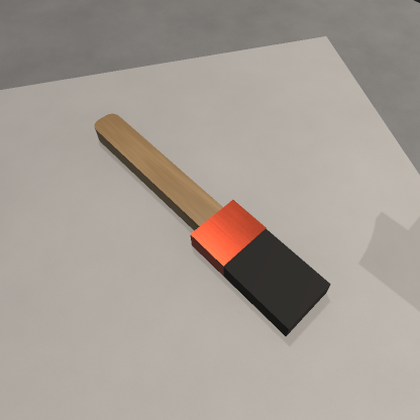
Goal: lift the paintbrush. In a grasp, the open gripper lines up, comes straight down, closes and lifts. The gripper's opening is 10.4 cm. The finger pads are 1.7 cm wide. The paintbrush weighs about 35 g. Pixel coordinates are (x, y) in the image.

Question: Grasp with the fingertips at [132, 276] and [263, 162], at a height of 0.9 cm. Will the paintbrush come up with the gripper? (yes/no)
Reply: yes
